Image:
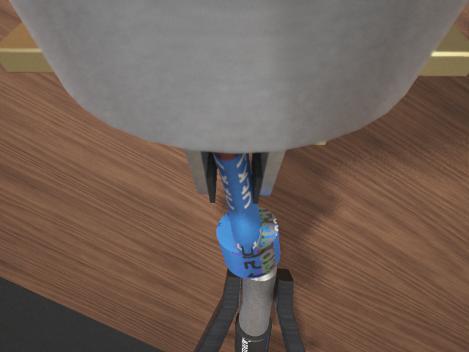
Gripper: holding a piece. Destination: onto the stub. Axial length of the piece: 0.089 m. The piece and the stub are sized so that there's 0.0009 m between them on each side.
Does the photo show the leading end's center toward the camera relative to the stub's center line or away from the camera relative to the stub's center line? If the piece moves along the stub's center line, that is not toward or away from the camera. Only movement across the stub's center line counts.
Toward
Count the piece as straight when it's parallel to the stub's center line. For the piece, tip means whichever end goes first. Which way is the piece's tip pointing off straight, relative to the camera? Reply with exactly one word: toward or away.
away
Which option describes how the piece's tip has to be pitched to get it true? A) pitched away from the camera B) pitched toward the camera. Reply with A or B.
B
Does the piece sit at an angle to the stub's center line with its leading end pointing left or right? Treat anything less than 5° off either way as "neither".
Right
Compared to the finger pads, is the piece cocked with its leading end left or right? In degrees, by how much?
Right, 10°
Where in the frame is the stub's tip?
(259, 263)
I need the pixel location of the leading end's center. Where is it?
(251, 252)
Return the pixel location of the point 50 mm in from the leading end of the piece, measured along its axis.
(239, 189)
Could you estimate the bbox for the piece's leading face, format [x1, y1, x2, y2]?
[224, 230, 280, 279]
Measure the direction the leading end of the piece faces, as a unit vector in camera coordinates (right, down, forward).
[0.17, 0.78, 0.61]
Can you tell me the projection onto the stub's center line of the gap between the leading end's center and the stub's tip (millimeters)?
12 mm
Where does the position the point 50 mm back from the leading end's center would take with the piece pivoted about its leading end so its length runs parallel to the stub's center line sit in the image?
(256, 181)
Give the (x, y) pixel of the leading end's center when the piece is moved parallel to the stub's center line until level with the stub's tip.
(250, 266)
